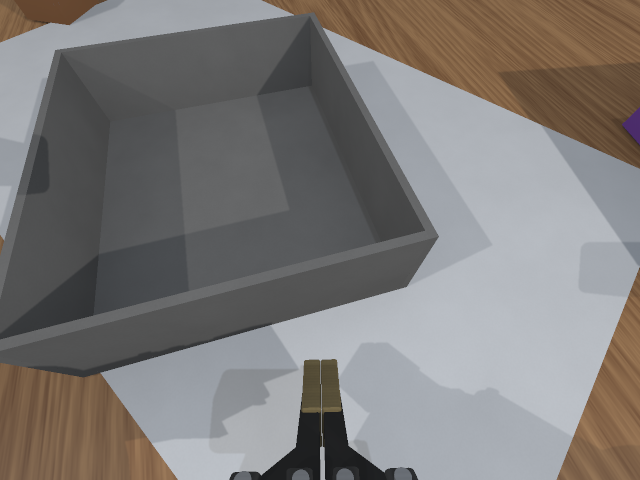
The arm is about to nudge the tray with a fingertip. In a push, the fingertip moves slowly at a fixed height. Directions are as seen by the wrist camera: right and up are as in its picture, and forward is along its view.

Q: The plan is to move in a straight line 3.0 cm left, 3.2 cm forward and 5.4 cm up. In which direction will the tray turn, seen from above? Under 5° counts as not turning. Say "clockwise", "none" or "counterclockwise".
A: none

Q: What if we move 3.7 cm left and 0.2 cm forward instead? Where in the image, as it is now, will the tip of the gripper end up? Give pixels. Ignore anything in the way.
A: [231, 374]

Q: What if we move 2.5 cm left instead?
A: [260, 377]

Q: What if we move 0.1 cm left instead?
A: [318, 377]
